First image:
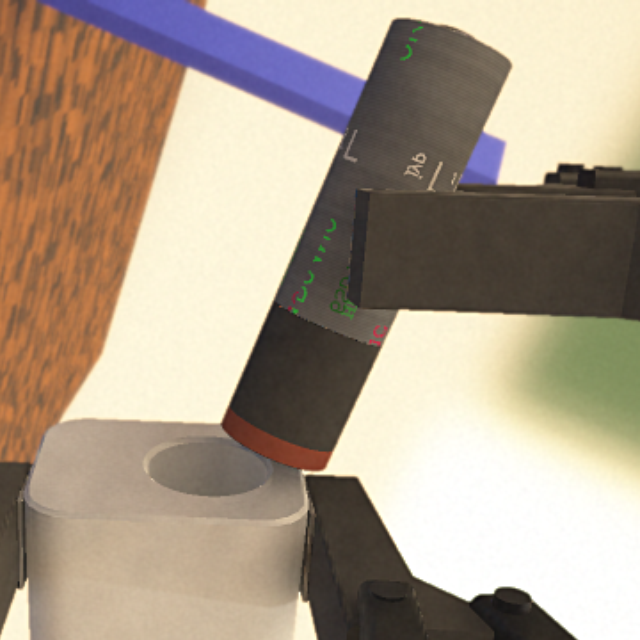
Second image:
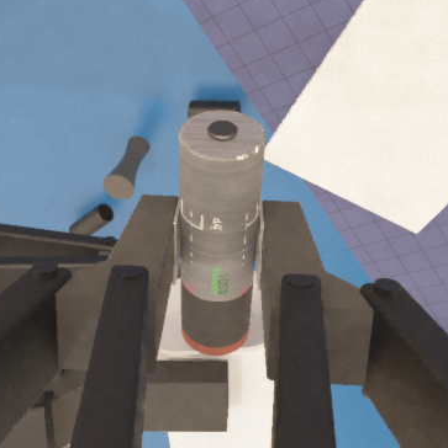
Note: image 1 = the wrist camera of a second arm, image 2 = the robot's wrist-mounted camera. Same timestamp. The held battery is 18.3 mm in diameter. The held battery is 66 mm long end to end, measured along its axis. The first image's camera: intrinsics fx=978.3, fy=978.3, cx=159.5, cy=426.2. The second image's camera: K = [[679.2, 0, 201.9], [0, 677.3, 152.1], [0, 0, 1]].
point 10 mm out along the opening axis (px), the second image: (213, 288)
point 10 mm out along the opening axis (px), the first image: (211, 408)
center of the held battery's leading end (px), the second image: (215, 328)

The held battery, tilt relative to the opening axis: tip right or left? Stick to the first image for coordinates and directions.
left
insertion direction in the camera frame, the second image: [0.12, 0.95, 0.30]
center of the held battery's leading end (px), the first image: (272, 446)
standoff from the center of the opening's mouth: 3.6 mm
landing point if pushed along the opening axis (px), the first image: (270, 466)
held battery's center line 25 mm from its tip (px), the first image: (336, 301)
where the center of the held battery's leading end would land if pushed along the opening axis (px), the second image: (216, 339)
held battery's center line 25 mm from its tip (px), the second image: (217, 264)
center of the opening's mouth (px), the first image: (207, 464)
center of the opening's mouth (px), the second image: (217, 319)
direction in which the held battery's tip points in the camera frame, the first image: [-0.36, 0.89, 0.27]

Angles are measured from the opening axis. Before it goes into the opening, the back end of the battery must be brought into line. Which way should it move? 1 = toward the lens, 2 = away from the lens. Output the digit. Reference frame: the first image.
1

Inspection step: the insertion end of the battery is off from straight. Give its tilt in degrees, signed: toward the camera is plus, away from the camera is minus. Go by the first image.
11°
